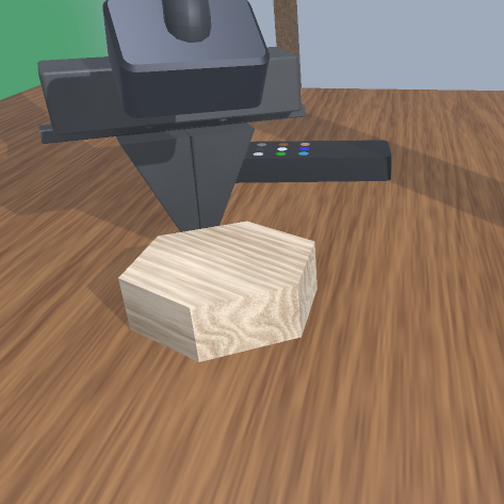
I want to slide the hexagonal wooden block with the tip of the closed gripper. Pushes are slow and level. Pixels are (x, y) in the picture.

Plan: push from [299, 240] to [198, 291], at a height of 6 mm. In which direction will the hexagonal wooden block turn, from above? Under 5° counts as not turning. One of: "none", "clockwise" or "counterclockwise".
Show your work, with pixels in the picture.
In the picture, it goes mostly left.
The center of mass is at [225, 283]. Projected to the push's height, it's at [227, 297].
The push's line passes above the center of mass.
Pushing left, above the center of mass, turns it counterclockwise.
Answer: counterclockwise
